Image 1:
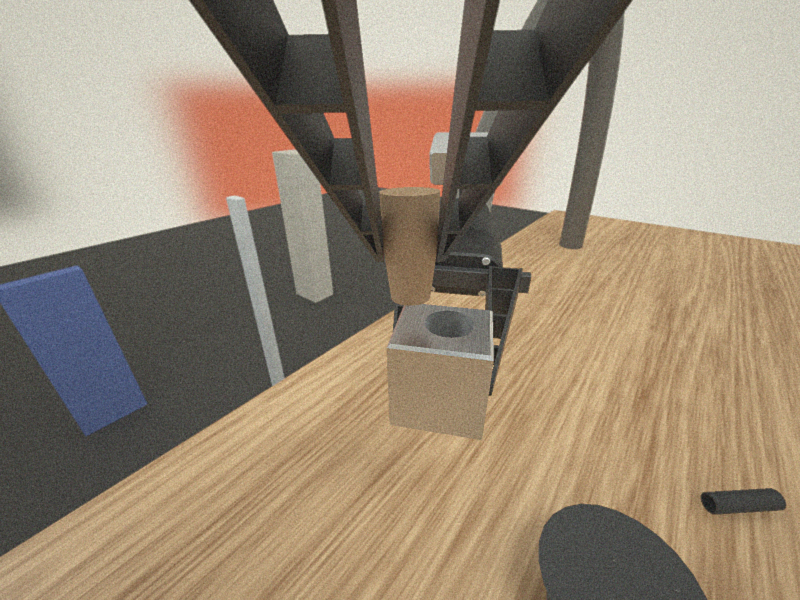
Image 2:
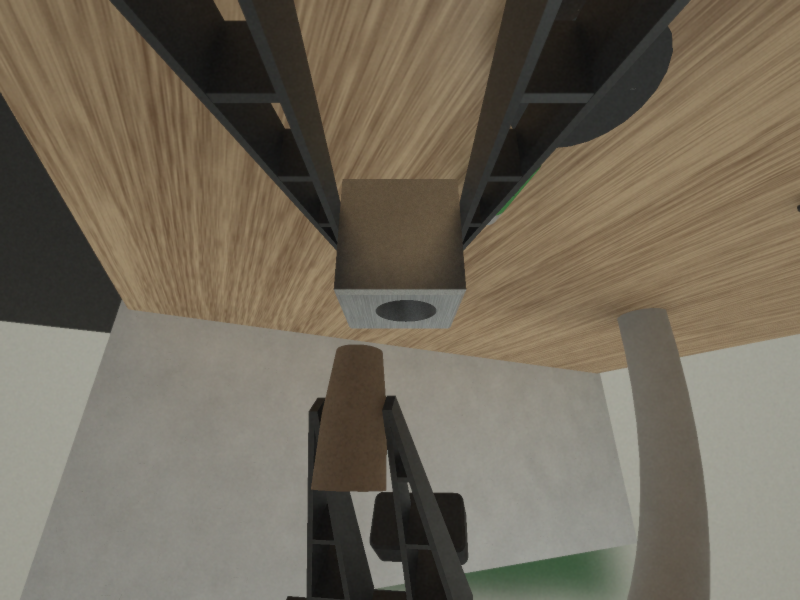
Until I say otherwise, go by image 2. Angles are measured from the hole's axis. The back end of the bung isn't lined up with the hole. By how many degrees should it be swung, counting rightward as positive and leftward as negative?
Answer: +1.5°
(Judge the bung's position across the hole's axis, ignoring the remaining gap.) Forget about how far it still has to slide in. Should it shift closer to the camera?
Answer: Yes
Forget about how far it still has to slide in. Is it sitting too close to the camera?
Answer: No
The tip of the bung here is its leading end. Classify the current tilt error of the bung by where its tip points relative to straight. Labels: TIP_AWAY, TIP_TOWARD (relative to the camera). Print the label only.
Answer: TIP_AWAY
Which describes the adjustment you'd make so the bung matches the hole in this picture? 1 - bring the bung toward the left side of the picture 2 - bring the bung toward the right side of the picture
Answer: 2
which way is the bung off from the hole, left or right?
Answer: left
